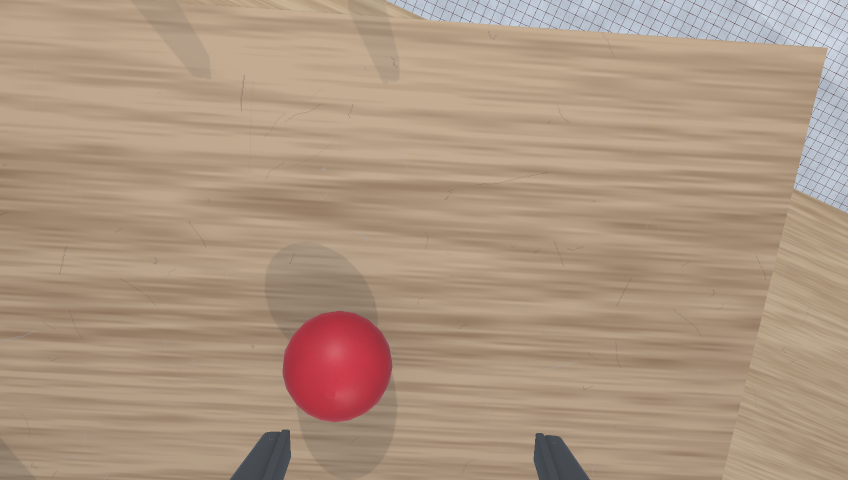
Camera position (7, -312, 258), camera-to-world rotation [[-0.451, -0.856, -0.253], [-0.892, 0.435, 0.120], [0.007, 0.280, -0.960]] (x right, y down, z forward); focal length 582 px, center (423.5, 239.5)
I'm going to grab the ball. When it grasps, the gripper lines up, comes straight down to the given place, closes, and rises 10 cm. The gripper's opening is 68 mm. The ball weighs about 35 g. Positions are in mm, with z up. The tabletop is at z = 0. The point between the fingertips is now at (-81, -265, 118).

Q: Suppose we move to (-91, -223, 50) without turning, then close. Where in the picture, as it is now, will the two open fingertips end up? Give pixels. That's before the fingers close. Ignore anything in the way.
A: (249, 399) and (418, 401)

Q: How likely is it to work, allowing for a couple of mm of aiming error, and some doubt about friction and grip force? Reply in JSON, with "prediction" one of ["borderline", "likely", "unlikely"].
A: {"prediction": "unlikely"}

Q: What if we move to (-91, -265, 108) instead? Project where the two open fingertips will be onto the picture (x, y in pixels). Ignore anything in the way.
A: (313, 447) and (540, 450)
